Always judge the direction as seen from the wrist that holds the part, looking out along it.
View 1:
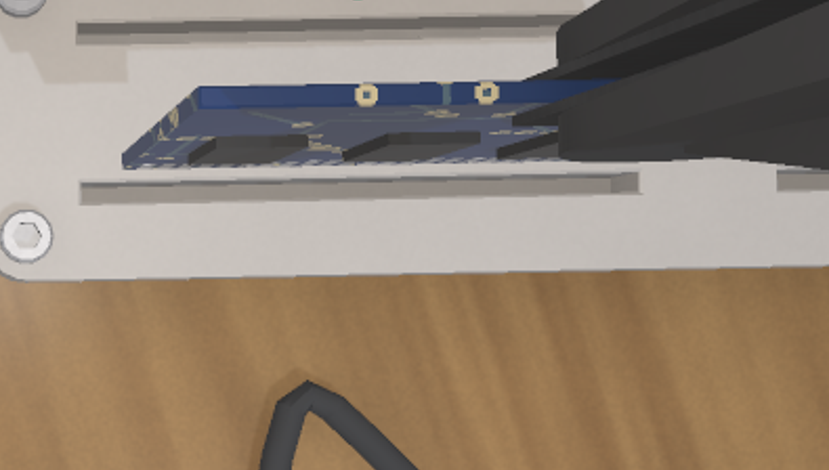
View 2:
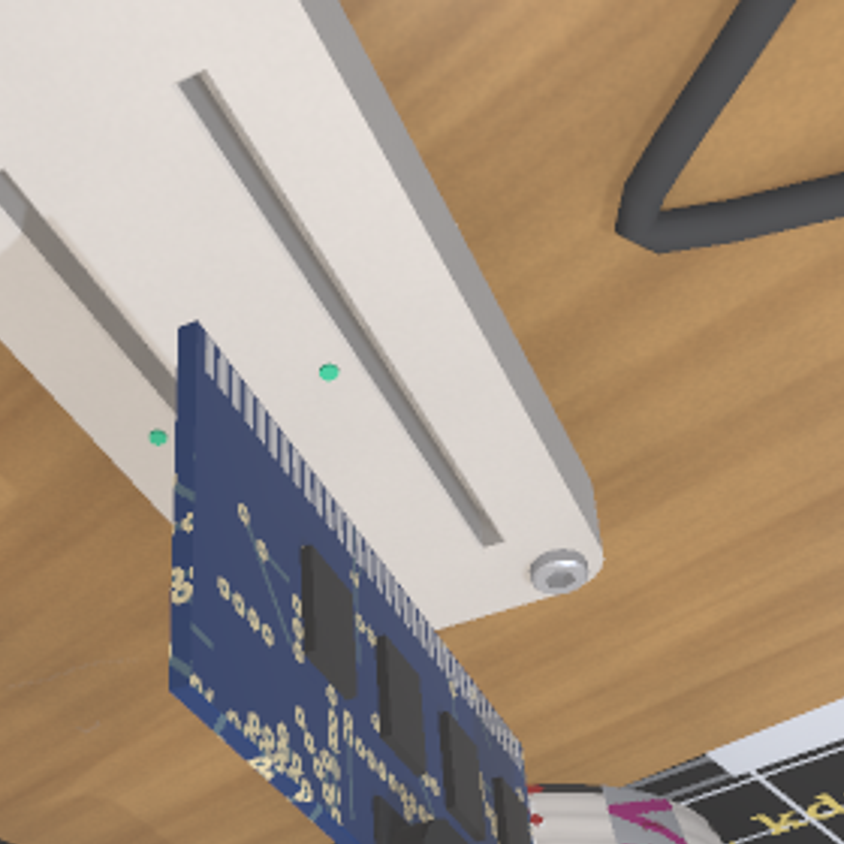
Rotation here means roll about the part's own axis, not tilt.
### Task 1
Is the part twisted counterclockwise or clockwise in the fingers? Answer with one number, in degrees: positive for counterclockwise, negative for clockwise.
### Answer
0
